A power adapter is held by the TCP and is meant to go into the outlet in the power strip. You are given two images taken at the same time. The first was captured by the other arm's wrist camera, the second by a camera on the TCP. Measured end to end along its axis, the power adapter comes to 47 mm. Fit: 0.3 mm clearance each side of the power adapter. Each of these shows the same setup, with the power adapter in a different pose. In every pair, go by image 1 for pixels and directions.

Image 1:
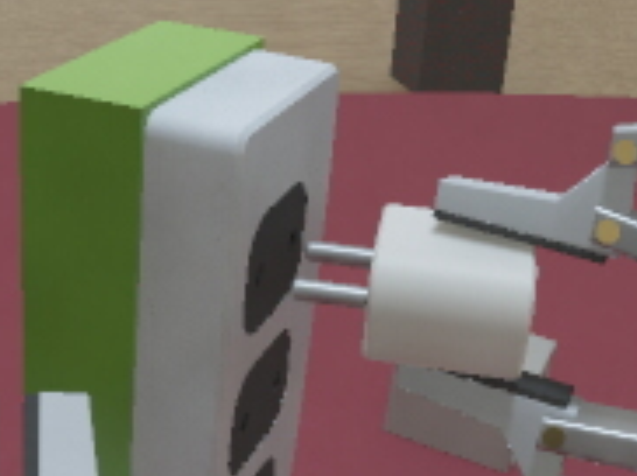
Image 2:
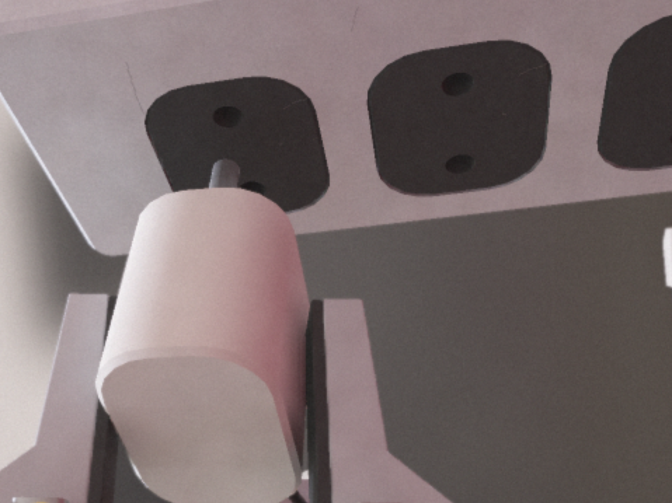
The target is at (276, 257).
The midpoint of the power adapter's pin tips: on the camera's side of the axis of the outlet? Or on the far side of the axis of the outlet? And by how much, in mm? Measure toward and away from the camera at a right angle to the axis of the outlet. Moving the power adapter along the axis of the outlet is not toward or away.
Camera's side, 5.9 mm

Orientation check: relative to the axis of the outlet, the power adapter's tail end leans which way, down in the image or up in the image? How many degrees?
Up, 7.3 degrees

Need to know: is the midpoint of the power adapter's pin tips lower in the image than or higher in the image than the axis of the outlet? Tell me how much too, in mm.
Lower, 1.2 mm

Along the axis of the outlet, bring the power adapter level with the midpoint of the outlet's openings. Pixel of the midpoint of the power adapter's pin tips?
(267, 260)

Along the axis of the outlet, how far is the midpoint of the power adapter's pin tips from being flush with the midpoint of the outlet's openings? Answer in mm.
7.3 mm

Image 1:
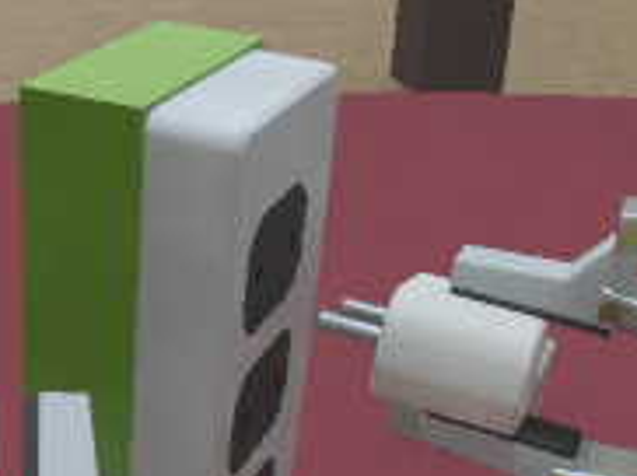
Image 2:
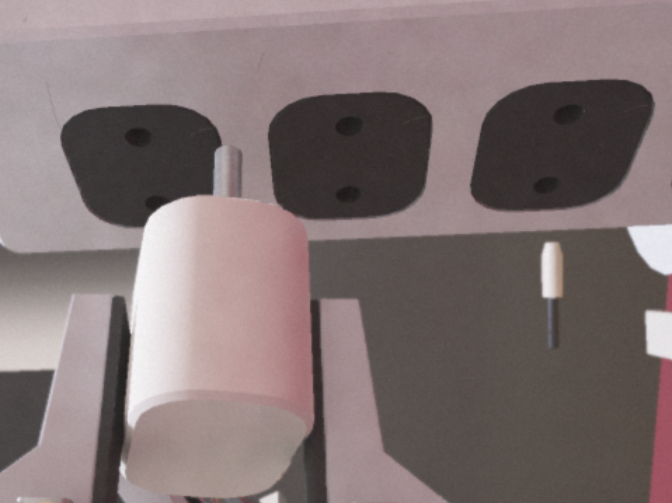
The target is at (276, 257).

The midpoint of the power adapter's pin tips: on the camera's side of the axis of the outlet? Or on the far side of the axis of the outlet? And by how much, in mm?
Far side, 13.8 mm

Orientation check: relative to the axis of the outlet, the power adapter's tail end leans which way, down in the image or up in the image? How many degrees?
0.0 degrees

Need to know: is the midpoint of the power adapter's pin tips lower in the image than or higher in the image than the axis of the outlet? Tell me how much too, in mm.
Lower, 8.5 mm

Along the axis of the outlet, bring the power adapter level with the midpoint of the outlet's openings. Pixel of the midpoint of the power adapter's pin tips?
(284, 299)

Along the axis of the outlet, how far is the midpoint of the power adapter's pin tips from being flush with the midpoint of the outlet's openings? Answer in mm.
11.1 mm

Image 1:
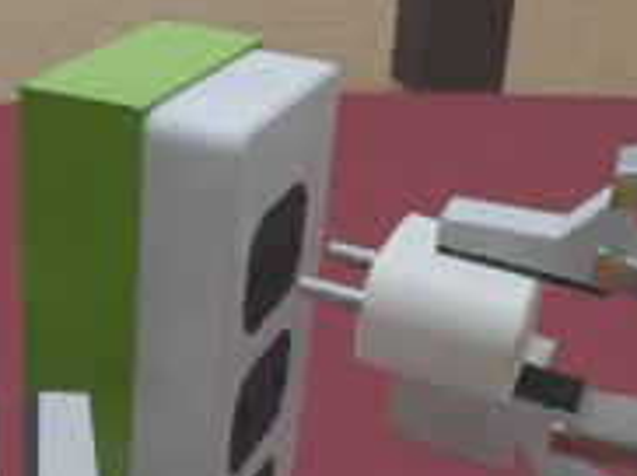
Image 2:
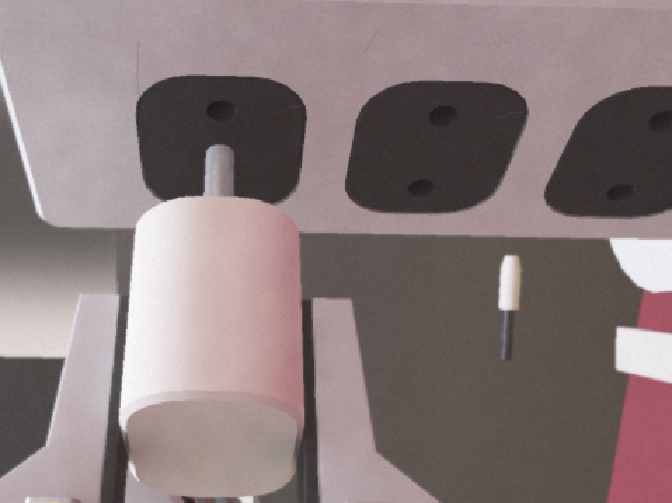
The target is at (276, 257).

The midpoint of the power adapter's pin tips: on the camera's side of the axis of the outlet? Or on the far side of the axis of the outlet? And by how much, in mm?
0.0 mm

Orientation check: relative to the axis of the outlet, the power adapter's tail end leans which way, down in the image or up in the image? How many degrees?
0.0 degrees

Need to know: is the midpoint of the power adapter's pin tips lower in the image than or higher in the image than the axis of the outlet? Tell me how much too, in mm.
0.0 mm

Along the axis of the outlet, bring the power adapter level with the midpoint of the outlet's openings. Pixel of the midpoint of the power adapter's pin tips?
(276, 257)

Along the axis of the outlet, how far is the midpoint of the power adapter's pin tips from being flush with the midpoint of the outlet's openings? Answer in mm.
8.5 mm

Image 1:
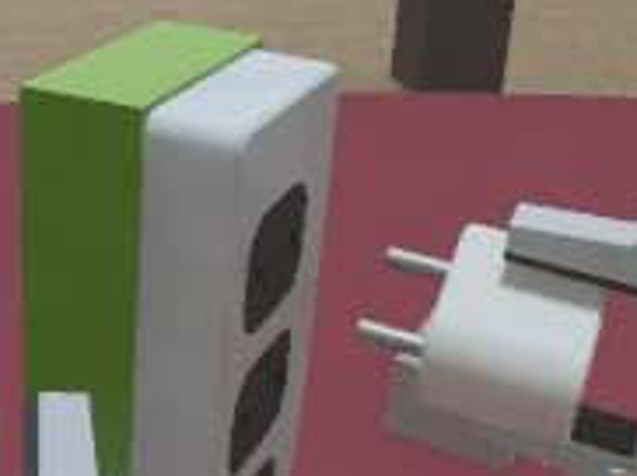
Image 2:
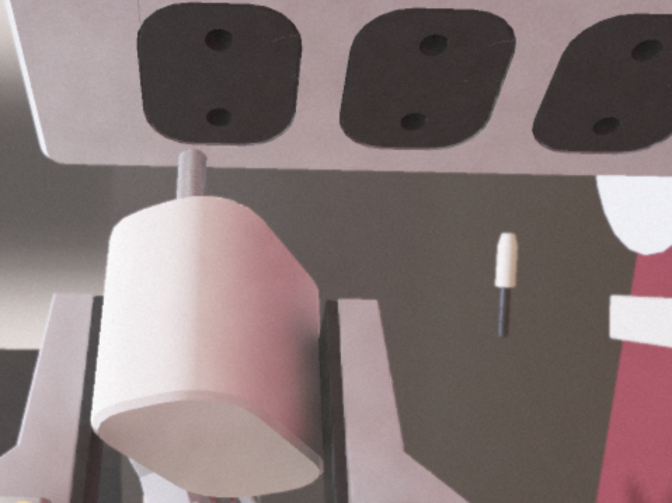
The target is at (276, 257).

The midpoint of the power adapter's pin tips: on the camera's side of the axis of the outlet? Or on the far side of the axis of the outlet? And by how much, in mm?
Camera's side, 1.8 mm

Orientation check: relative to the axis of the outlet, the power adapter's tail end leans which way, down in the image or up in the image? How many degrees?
0.0 degrees

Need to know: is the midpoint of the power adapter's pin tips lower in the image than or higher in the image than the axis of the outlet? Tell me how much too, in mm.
Lower, 1.9 mm

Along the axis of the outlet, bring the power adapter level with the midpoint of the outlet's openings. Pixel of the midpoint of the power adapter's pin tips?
(272, 265)

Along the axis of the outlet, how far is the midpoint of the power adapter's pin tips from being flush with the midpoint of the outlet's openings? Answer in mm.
22.2 mm

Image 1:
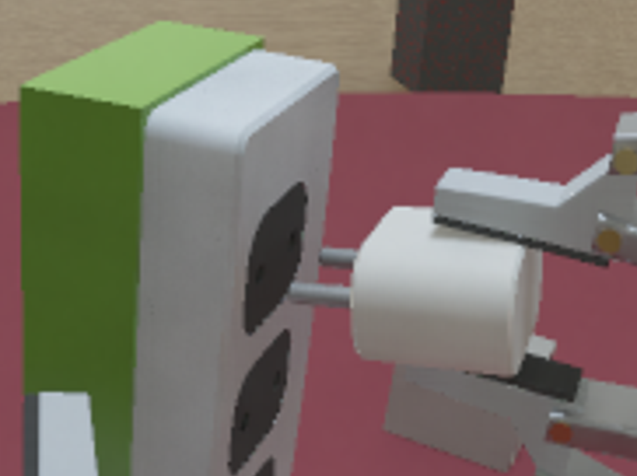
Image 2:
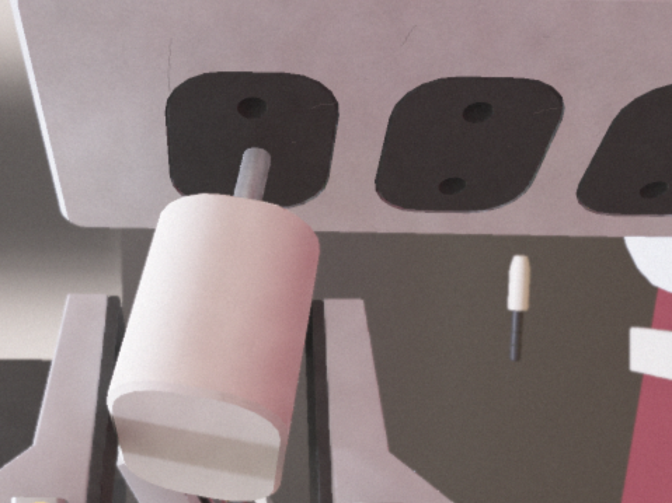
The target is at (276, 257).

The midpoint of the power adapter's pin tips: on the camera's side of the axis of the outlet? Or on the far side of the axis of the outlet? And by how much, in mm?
Camera's side, 1.7 mm

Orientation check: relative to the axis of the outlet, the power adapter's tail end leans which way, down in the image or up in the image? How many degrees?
Up, 9.2 degrees

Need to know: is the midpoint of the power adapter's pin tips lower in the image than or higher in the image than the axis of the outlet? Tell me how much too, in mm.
Lower, 1.9 mm

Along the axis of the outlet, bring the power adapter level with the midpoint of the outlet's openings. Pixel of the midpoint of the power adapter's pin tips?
(272, 265)

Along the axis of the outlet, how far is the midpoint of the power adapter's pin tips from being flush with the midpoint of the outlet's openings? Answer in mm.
7.7 mm

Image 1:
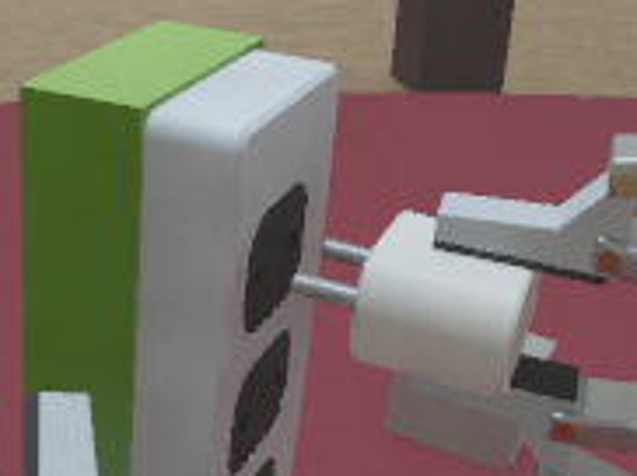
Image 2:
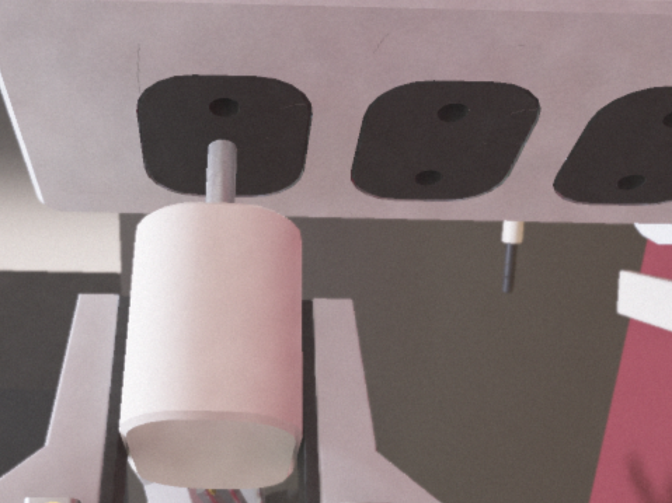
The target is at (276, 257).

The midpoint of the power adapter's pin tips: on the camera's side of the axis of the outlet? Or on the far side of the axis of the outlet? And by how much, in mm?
Camera's side, 0.1 mm

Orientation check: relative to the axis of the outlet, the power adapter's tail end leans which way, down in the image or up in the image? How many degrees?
Up, 0.6 degrees

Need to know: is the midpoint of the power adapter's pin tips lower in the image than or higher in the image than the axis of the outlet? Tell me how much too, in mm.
Higher, 0.1 mm

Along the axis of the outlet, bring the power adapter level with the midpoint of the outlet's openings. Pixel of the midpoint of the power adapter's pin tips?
(276, 256)

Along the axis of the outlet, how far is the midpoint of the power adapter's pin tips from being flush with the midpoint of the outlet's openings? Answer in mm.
7.2 mm
